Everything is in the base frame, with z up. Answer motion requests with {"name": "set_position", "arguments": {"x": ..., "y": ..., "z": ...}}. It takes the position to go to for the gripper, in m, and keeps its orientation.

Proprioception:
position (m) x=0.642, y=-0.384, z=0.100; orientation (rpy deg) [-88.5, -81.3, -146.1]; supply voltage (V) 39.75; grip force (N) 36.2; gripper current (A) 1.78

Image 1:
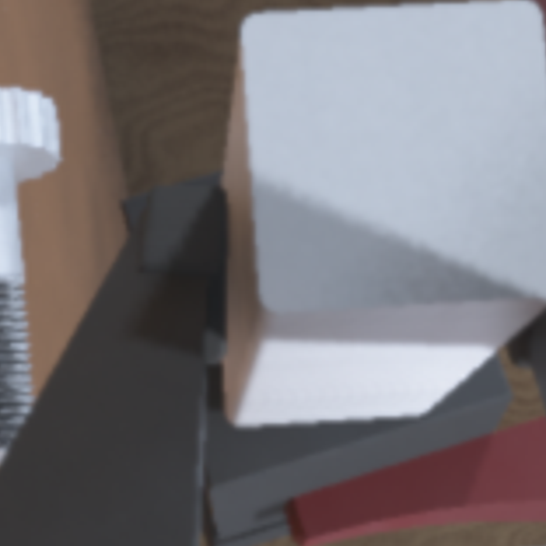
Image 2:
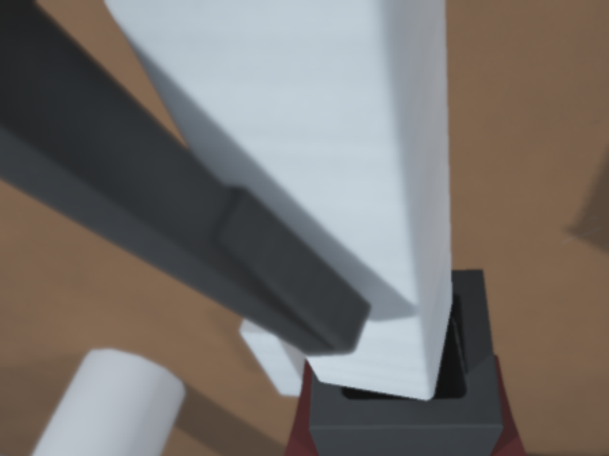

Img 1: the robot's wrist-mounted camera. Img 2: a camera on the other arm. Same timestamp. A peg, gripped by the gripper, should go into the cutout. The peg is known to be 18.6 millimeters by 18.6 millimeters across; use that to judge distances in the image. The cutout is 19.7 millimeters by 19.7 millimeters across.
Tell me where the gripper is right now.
x=0.642, y=-0.384, z=0.100
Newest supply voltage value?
39.75 V
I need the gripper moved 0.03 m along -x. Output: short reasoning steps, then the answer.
Now at x=0.642, y=-0.384, z=0.100
Move by x=-0.030, y=0.000, z=0.000
x: 0.642 - 0.030 = 0.612
y: -0.384 + 0.000 = -0.384
z: 0.100 + 0.000 = 0.100
Final answer: {"name": "set_position", "arguments": {"x": 0.612, "y": -0.384, "z": 0.100}}
